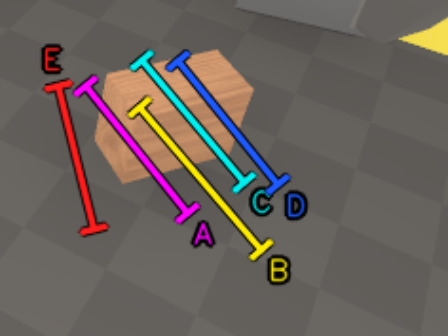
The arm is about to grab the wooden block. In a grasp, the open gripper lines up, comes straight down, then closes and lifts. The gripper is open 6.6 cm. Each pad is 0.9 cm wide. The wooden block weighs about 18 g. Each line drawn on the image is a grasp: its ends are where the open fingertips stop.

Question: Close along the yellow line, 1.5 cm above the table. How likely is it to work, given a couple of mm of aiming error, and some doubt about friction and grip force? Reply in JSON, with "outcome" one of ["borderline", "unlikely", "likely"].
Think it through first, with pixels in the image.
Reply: Open fingertips: (139, 107) and (261, 249)
Way in: a finger hits the wooden block at (157, 67).
Answer: {"outcome": "unlikely"}
